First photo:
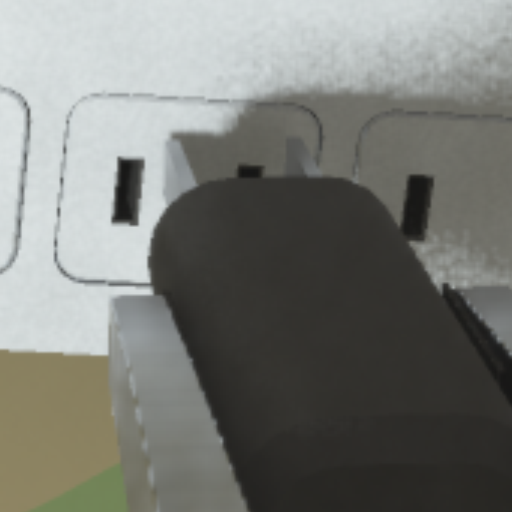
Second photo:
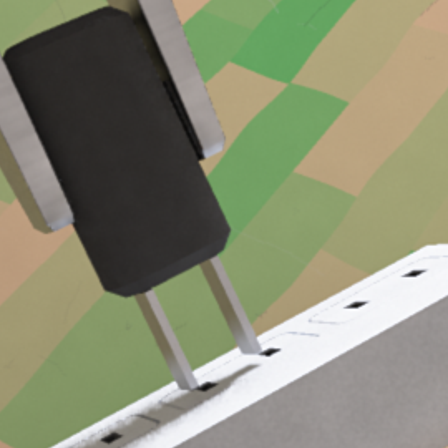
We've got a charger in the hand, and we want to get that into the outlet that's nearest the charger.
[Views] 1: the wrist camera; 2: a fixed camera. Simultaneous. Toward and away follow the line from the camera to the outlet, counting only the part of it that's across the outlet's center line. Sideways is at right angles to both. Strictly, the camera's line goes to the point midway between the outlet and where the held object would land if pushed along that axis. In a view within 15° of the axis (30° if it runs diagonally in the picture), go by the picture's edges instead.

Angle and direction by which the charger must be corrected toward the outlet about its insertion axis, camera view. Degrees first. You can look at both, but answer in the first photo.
5.1° clockwise
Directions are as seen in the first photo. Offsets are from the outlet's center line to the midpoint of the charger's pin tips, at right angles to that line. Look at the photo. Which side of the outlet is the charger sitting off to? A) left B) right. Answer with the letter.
B
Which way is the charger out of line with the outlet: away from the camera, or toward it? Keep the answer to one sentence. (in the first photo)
It is out of line toward the camera.
